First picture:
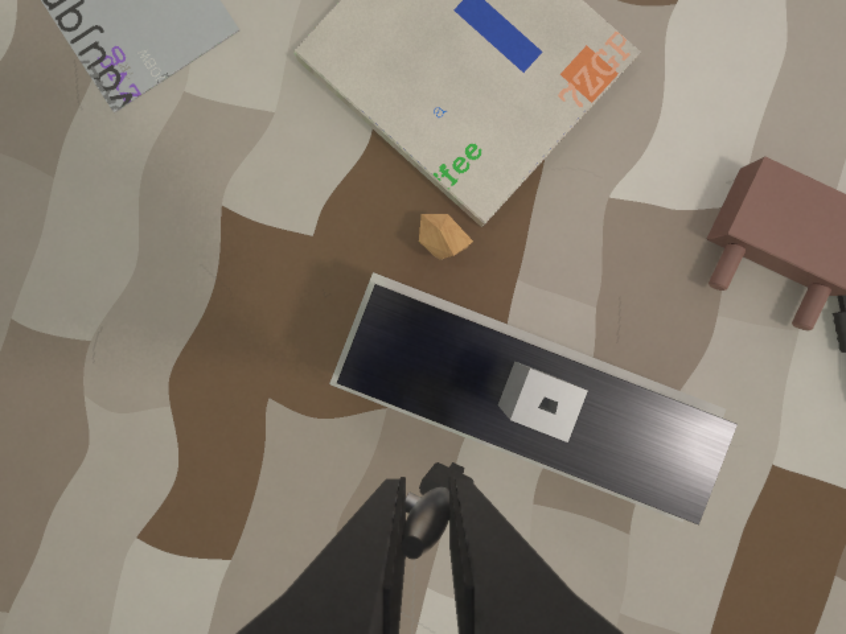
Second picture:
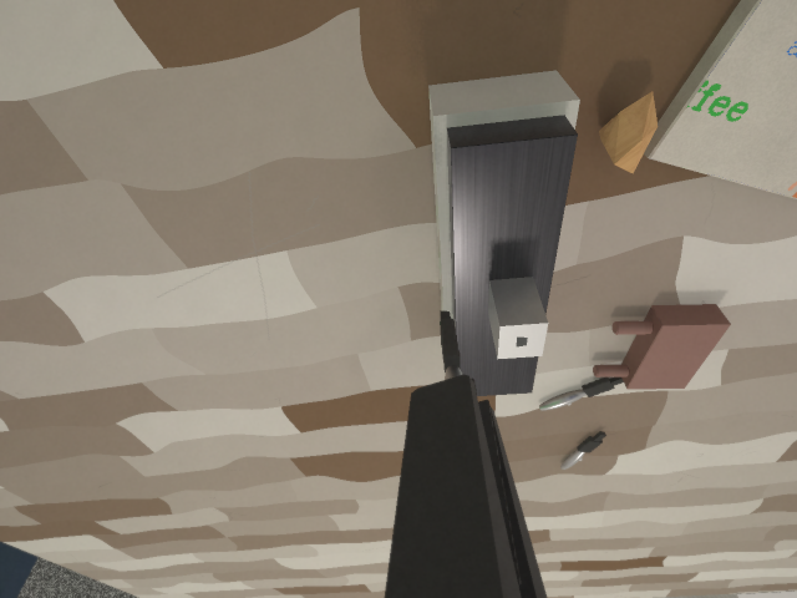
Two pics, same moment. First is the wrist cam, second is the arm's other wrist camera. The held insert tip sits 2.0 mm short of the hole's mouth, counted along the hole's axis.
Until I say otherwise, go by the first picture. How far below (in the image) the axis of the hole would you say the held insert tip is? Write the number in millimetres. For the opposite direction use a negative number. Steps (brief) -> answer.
Tip at x=456, y=469, hole at x=549, y=405
Gap along the axis ≈ 2.0 mm
Pushed straight in, it lands at x=456, y=467
Its miss has a component of 61.9 px toward the bottom of the picture
Scale that way ≈ 4.19 px/mm
Offset = 61.9 / 4.19 = 14.8 mm
=> 14.8

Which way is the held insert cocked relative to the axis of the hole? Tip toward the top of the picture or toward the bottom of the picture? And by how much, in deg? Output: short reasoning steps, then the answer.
Tip at x=456, y=469
30 mm back along its center line: x=434, y=508
If it were straight, that would be at x=468, y=526
The difference has a component of 15.6 px toward the top of the picture
At about 5.85 px/mm, that's 15.6 / 5.85 = 2.7 mm
Its back end leans asin(2.7 / 30) = 5° that way, so its tip points toward the bottom of the picture
=> 5 degrees down

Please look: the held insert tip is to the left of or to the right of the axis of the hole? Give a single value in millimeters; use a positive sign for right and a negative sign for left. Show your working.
Tip at x=456, y=469, hole at x=549, y=405
Gap along the axis ≈ 2.0 mm
Pushed straight in, it lands at x=456, y=467
Its miss has a component of 93.1 px left
Scale that way ≈ 4.19 px/mm
Offset = 93.1 / 4.19 = 22.2 mm
=> -22.2

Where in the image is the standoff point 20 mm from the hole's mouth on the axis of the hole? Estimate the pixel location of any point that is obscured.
x=575, y=424

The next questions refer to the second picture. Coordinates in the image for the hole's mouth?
x=521, y=341

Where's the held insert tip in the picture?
x=445, y=316

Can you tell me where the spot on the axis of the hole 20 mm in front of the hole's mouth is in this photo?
x=537, y=401

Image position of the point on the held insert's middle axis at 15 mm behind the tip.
x=450, y=351

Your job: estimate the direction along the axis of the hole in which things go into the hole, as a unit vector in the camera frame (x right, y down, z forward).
[0.00, -0.69, 0.72]

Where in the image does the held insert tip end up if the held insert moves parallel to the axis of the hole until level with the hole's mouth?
x=444, y=310

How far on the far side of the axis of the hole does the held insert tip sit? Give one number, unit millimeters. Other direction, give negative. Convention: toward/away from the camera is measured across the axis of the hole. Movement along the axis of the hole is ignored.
-18.5

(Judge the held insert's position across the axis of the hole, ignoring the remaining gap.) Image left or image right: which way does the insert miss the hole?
Image left

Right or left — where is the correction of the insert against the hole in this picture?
Right
